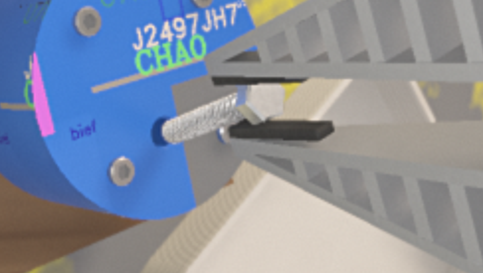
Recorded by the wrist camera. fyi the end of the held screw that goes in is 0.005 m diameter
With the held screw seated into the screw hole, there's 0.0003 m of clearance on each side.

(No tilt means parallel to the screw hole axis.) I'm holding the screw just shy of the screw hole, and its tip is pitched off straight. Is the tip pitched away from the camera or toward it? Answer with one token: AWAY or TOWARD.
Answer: AWAY
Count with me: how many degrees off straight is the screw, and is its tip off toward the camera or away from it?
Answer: 7 degrees, away from the camera.
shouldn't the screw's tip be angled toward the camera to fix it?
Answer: yes
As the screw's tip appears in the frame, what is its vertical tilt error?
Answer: Tip tilted down
